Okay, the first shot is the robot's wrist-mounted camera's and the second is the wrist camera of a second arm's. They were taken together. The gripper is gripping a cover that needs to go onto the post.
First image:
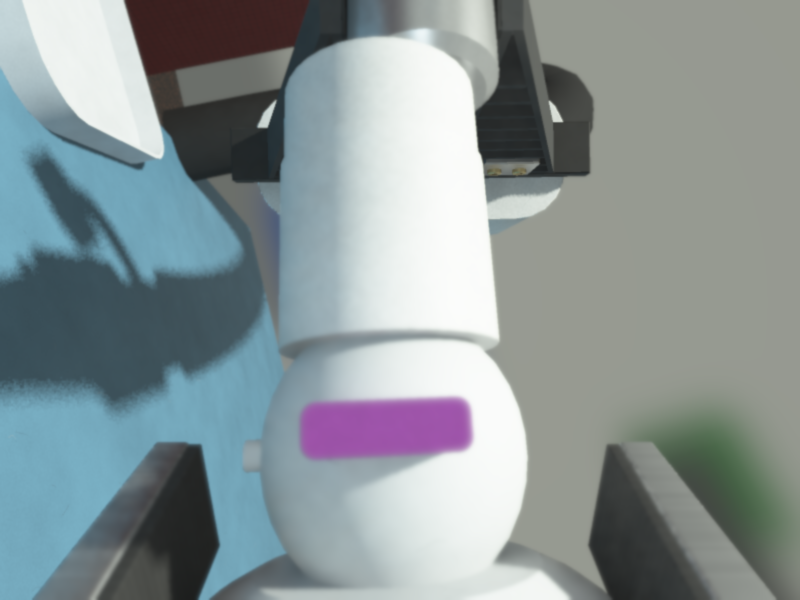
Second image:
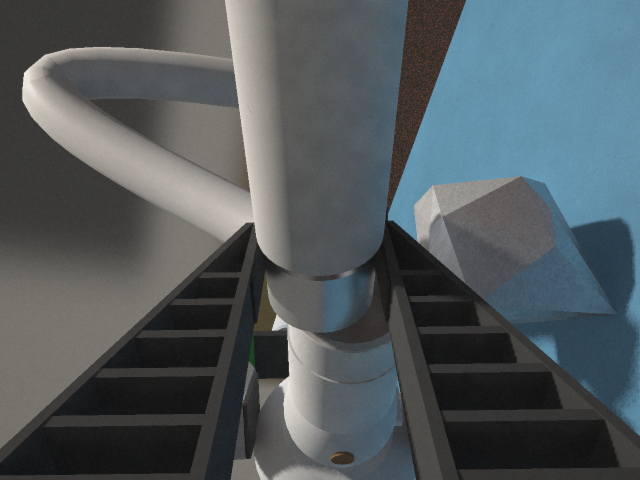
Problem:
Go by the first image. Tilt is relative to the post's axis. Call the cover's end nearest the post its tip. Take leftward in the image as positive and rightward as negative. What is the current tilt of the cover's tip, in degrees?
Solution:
2°
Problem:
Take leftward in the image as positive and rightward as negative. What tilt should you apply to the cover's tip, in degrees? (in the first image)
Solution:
-2°
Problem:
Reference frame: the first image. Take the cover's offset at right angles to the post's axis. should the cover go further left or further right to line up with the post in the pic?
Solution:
further right
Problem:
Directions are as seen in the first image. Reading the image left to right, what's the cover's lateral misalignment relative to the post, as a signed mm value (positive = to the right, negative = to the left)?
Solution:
-7.1 mm
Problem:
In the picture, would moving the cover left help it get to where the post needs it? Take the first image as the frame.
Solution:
No
